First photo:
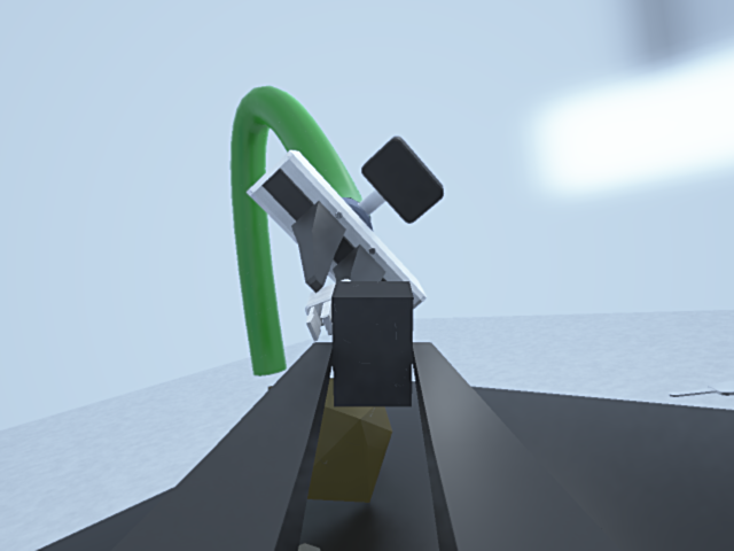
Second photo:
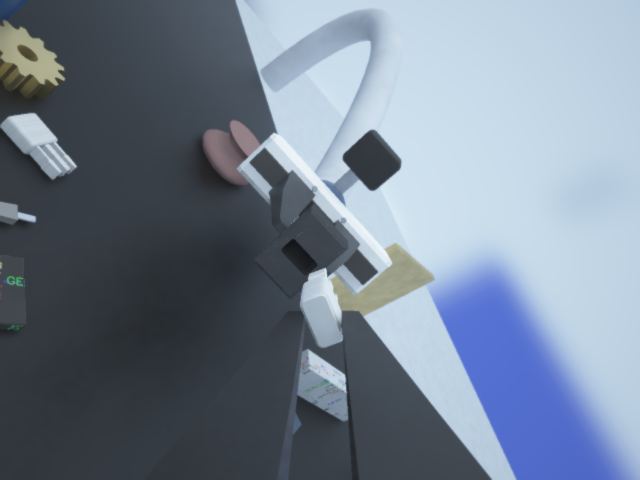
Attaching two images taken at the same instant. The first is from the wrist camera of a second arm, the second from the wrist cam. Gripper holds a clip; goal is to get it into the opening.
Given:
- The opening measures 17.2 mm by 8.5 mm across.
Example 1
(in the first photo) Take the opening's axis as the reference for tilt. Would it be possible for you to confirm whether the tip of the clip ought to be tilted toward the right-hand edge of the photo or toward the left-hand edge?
It ought to be tilted toward the left-hand edge.
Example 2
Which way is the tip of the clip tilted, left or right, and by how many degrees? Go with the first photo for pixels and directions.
Right, 3 degrees
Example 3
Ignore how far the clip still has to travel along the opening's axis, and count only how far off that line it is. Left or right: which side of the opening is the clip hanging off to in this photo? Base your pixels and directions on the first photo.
left
